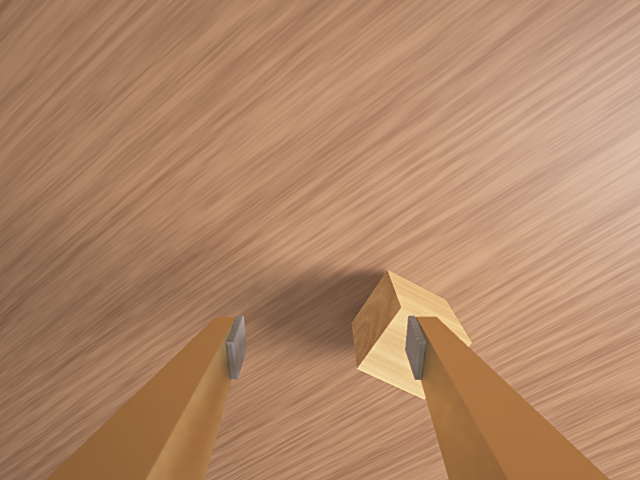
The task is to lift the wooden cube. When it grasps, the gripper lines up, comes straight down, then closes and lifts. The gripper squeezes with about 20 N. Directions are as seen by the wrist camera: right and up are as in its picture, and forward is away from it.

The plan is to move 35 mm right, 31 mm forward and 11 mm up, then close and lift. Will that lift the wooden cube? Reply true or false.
false

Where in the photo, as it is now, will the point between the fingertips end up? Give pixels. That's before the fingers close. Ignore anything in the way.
(409, 287)

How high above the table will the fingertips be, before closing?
8 mm
